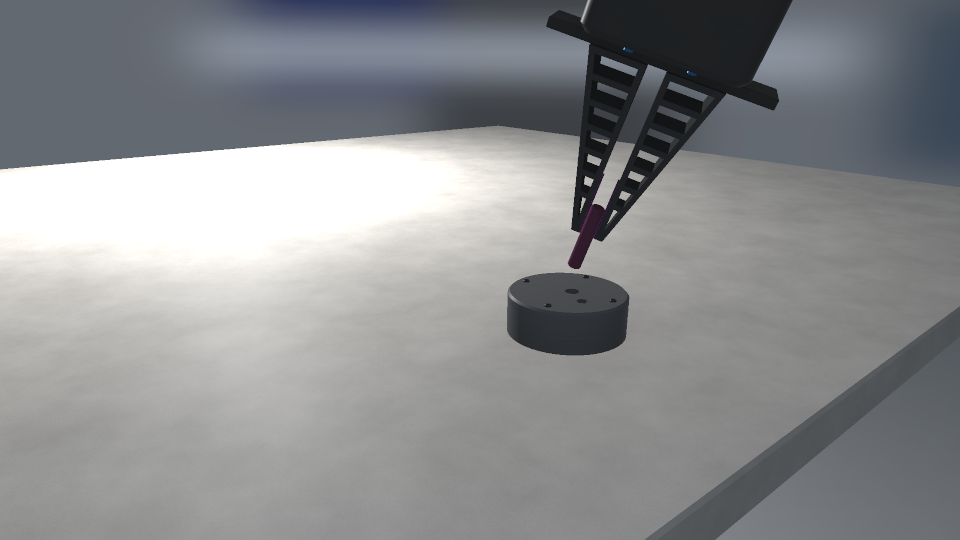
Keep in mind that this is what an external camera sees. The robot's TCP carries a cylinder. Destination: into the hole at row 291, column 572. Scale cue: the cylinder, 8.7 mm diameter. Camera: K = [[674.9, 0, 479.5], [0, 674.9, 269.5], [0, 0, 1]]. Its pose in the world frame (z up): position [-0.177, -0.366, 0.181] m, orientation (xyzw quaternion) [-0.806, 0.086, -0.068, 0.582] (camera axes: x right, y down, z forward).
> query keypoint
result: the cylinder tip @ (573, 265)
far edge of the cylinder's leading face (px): (574, 262)
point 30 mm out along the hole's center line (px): (574, 247)
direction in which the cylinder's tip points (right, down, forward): [-0.26, 0.80, 0.55]
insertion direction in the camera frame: [-0.01, 0.95, 0.31]
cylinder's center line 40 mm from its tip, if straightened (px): (577, 204)
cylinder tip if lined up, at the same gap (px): (574, 262)
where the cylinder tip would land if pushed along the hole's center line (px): (572, 294)
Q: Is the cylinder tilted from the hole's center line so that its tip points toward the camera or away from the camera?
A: away
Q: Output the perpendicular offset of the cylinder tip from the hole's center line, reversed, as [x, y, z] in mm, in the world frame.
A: [2.4, 6.3, 0.0]
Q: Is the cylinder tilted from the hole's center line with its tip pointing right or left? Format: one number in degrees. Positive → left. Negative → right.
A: 16.8
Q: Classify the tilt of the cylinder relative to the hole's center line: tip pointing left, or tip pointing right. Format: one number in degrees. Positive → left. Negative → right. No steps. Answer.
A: 16.8
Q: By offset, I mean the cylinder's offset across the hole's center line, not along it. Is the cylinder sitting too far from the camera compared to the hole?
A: No
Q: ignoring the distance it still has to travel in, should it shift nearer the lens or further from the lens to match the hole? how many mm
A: further from the lens, 6.8 mm
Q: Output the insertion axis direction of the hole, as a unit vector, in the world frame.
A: [0.00, 0.00, -1.00]
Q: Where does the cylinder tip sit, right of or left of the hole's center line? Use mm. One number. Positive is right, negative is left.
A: 0.0
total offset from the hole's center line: 6.8 mm
